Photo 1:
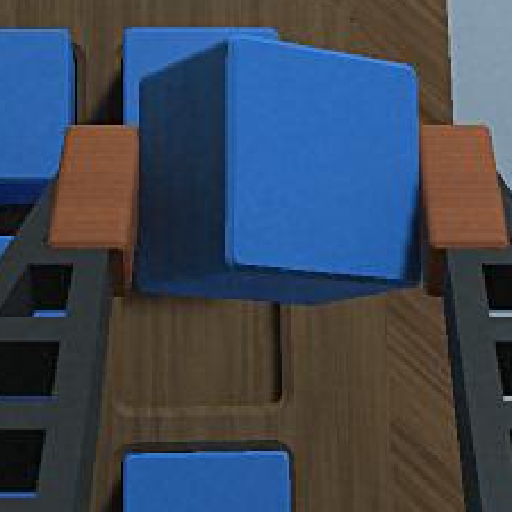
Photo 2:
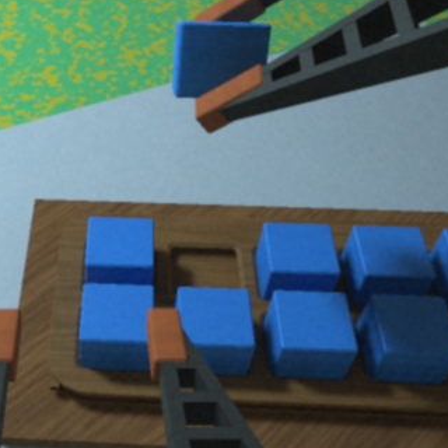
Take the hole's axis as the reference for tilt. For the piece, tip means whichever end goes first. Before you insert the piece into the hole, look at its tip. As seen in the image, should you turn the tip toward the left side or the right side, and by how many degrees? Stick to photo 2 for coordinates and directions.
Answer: The left side, 4.3 degrees
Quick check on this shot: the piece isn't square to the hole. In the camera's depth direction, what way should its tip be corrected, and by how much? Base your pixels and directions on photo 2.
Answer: Away from the camera, 28.8°
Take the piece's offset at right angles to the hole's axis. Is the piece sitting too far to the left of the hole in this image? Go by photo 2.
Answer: Yes
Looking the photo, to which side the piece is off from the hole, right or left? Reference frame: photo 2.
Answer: Left
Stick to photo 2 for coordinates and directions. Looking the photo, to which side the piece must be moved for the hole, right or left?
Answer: Right
